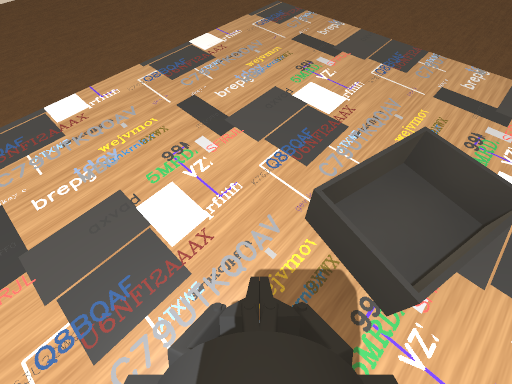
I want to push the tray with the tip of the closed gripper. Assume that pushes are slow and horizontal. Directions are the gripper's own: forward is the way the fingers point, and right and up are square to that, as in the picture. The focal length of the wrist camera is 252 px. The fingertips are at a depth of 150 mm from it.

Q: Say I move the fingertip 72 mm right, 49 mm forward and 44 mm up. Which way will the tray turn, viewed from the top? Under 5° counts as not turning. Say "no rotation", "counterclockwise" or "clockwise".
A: clockwise
